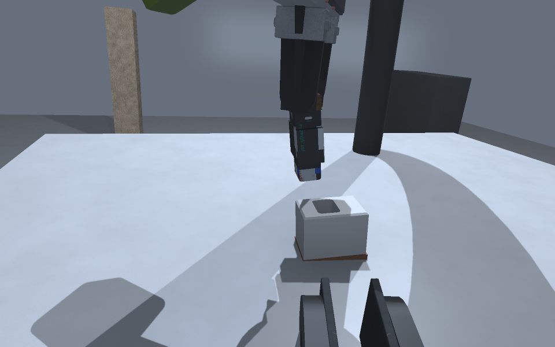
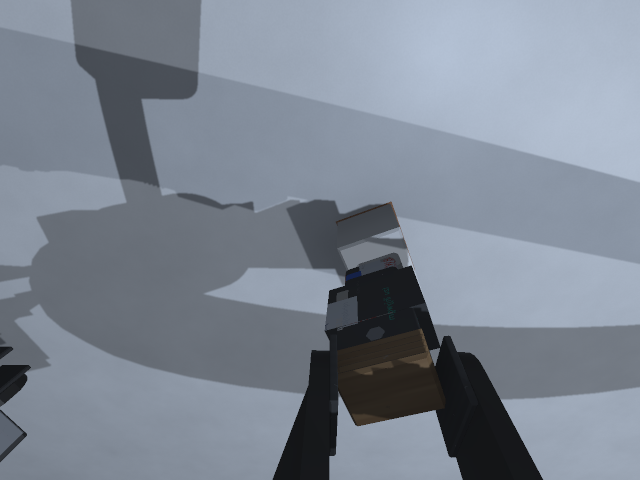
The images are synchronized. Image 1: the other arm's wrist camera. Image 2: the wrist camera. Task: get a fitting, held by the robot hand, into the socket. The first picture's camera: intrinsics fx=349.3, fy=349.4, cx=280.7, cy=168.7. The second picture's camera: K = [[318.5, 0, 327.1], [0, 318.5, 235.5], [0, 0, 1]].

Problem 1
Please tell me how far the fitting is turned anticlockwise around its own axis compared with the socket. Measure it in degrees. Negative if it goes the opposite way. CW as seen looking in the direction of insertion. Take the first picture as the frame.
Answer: -1
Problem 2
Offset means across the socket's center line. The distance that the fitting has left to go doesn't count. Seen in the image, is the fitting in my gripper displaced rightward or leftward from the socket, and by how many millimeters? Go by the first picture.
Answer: Leftward, 14.3 mm
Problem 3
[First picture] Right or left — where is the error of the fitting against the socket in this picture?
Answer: Left
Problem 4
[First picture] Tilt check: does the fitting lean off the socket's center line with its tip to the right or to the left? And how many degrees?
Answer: 3° right
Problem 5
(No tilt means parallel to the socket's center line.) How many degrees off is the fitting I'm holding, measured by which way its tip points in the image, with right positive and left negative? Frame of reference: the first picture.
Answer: 3°
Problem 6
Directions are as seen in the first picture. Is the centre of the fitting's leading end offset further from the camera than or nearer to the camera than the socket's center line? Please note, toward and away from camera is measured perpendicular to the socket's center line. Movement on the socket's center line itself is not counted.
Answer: nearer
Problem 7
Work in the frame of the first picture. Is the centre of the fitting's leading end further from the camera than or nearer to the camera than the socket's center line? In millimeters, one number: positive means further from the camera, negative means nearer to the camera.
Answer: -4.9
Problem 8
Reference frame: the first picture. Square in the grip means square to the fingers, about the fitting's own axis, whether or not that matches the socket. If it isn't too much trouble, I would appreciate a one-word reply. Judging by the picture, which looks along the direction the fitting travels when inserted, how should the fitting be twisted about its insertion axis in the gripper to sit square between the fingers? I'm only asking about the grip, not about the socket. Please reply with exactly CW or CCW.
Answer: CW
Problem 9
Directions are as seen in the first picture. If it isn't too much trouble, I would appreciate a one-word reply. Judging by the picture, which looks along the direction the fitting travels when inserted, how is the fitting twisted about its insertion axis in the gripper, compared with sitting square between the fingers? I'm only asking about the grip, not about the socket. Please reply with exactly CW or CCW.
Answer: CCW
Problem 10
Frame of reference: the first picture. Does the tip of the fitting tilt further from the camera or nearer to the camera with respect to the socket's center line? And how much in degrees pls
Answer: 1° further
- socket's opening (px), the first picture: [325, 206]
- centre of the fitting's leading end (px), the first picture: [307, 175]
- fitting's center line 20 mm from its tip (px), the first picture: [306, 149]
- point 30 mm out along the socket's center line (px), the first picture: [326, 170]
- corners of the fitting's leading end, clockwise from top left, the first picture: [294, 171], [314, 169], [321, 179], [300, 182]
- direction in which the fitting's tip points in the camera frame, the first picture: [0.07, 0.93, 0.35]
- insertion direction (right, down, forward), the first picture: [0.02, 0.94, 0.34]
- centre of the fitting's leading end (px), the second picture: [374, 278]
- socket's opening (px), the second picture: [380, 271]
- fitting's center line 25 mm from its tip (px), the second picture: [378, 312]
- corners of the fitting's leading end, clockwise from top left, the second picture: [345, 270], [392, 255], [403, 285], [357, 299]
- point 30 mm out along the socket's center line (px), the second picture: [388, 307]
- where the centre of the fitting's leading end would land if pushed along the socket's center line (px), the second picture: [369, 249]
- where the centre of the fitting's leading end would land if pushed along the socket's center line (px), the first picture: [307, 208]
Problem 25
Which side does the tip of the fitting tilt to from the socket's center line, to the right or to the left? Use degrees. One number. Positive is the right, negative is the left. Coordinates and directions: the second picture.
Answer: 1
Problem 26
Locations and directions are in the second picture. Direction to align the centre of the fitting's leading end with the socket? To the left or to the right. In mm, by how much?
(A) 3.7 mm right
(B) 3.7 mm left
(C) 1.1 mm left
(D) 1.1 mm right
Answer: A
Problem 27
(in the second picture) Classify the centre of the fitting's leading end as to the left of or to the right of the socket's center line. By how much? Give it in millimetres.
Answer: 3.7 mm left
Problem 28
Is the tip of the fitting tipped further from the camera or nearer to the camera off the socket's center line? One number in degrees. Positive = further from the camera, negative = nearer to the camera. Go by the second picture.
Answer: 3
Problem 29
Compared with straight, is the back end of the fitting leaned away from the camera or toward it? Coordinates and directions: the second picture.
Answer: Toward the camera
